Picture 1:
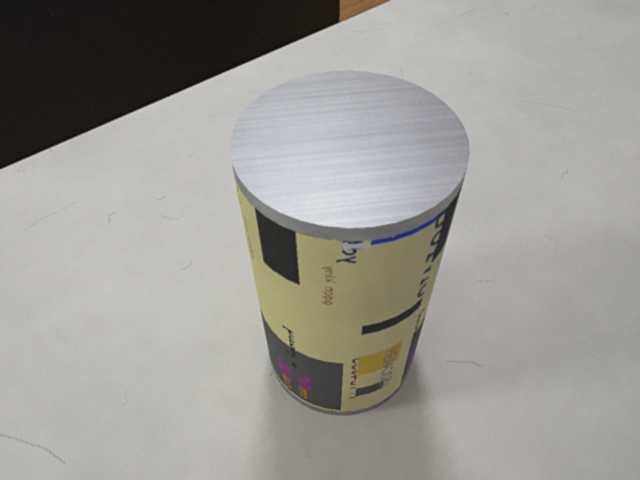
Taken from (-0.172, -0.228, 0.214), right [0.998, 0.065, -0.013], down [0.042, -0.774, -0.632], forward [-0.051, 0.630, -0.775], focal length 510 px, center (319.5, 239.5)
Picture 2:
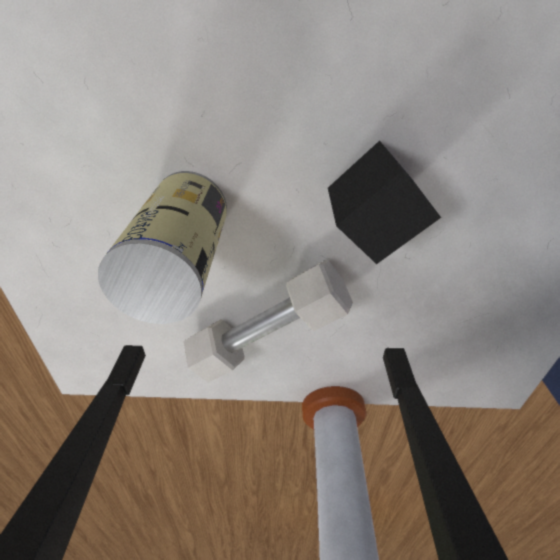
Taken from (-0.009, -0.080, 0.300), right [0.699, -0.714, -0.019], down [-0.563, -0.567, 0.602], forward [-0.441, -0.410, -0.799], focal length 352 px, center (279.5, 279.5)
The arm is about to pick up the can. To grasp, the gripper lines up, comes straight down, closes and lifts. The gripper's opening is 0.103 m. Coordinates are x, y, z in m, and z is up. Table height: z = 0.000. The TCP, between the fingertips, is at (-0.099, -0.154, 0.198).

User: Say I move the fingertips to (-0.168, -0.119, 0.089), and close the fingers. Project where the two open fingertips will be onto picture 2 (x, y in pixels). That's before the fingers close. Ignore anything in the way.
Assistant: (101, 258) and (242, 258)

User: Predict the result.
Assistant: It's held firmly, and lifts cleanly.
